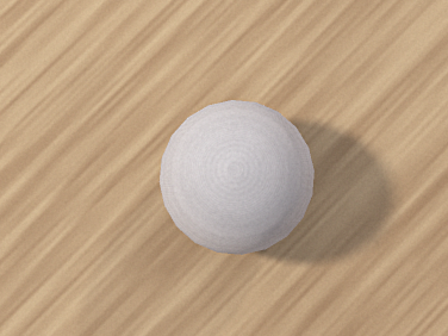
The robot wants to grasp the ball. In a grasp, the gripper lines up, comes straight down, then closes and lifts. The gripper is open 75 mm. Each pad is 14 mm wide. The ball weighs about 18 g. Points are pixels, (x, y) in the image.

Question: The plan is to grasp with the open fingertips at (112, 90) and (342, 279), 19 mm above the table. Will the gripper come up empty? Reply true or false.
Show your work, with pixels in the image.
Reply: Way in: clear.
The fingers overlap it by 20 mm from their tips.
Width at the pads: 37 mm
Once gripped, the pads press on it head-on.
Weight: about 18 g
Center of mass: (236, 176), 3 mm horizontally from the middle of where it's gripped
The pads can hold that.
Answer: false
